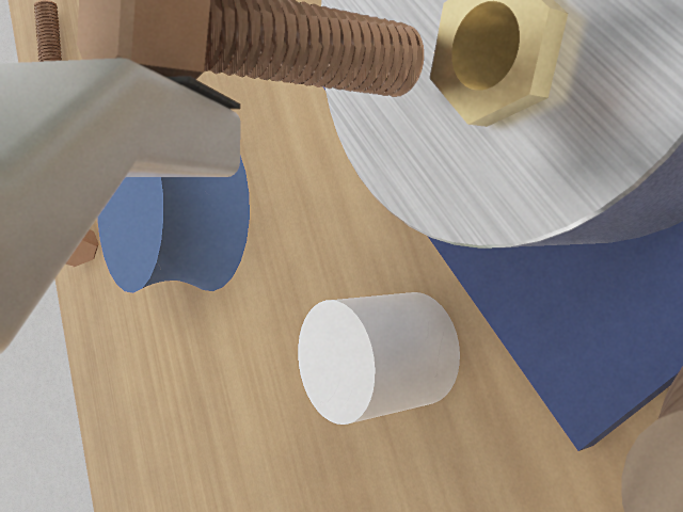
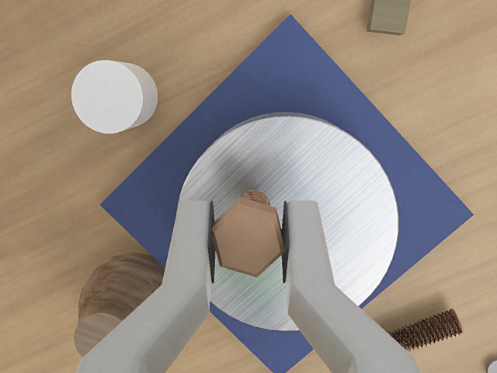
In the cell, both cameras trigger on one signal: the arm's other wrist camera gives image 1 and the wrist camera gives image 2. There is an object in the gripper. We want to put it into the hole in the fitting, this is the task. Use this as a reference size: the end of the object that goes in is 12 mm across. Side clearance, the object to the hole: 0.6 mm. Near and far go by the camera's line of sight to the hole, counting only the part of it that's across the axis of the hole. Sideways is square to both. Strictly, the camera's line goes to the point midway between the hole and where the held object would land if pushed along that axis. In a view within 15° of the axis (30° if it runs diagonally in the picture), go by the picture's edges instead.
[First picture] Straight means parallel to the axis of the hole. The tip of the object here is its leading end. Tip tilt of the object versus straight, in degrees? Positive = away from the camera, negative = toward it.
-2°
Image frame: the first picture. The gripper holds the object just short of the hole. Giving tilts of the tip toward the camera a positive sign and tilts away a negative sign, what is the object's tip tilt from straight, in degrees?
+2°
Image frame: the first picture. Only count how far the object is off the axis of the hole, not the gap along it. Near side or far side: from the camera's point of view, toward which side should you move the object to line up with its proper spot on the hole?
Near side
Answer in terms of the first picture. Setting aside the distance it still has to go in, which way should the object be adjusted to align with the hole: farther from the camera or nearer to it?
Nearer
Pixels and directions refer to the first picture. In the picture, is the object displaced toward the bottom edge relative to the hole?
Yes
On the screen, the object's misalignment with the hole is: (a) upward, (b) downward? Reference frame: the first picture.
(b) downward
